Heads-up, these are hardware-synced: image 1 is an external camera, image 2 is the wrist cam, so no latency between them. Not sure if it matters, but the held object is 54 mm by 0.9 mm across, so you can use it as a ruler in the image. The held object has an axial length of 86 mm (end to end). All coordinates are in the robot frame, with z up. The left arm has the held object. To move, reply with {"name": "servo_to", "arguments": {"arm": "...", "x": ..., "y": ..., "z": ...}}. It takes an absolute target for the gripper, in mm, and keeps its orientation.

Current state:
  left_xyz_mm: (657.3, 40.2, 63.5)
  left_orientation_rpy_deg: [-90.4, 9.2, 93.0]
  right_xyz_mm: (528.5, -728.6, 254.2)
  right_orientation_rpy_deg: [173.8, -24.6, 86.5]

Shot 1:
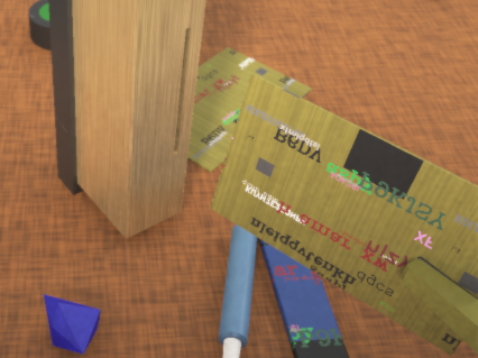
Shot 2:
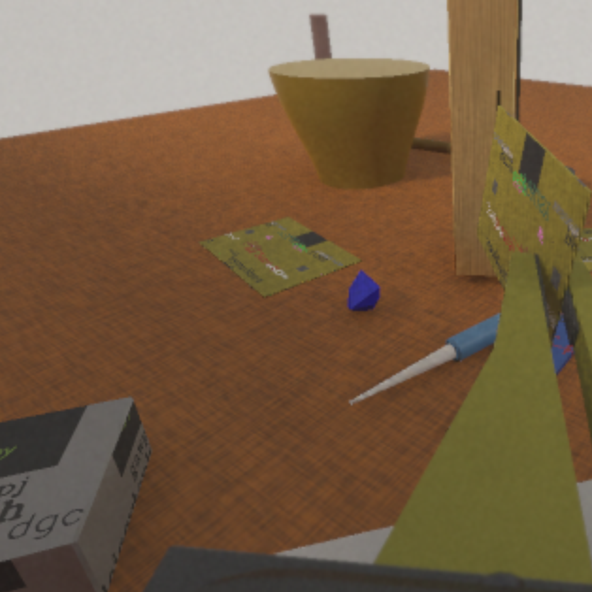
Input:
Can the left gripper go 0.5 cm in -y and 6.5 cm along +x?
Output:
{"name": "servo_to", "arguments": {"arm": "left", "x": 722.3, "y": 35.2, "z": 63.5}}
